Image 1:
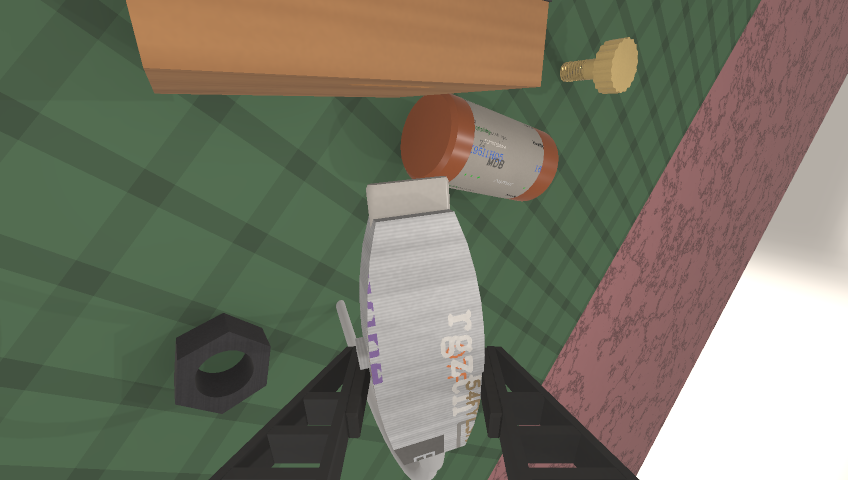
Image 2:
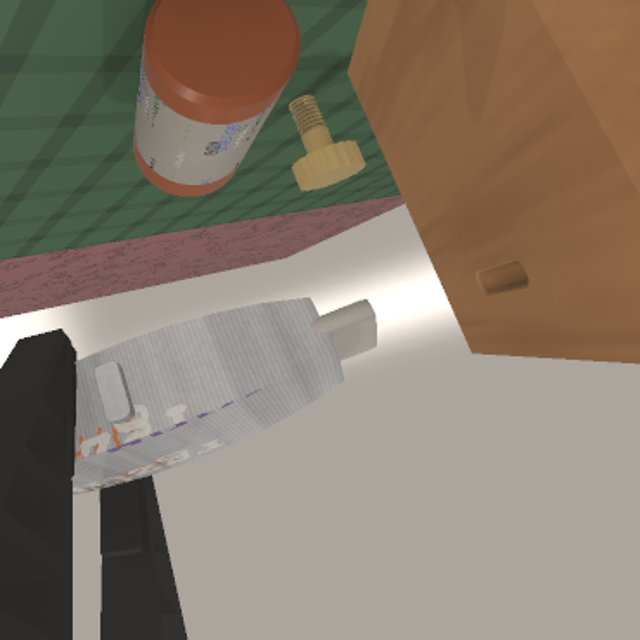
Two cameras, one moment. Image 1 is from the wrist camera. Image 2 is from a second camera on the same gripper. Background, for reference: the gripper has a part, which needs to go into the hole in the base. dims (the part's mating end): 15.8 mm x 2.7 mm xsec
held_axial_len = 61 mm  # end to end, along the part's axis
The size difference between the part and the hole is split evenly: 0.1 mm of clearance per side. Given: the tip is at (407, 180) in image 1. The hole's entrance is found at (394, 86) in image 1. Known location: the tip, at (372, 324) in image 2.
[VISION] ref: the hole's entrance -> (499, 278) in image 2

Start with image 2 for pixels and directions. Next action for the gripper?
Tilt the part's tail end 5 degrees up in the image, pivoting on its tip. Twist it 18 degrees clockwise, as seen from its tail end. Shift the part 1.0 mm up in the image and 1.5 mm toward the camera. Then guide it straight in.
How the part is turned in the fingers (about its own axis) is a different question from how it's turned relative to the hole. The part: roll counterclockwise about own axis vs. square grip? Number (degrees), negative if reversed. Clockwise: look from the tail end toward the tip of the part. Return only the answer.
-17
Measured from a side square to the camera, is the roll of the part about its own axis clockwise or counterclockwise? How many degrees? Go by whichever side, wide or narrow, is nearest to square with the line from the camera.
counterclockwise, 16 degrees
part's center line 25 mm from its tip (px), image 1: (418, 302)
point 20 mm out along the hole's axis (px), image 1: (398, 201)
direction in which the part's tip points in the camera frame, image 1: [-0.07, -0.96, -0.29]
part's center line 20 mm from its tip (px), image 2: (232, 377)
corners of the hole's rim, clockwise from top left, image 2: (474, 274), (518, 259), (529, 284), (484, 294)
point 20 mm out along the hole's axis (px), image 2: (340, 325)
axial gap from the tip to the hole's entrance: 16.0 mm
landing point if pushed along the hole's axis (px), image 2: (498, 287)
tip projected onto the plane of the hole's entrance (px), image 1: (405, 85)
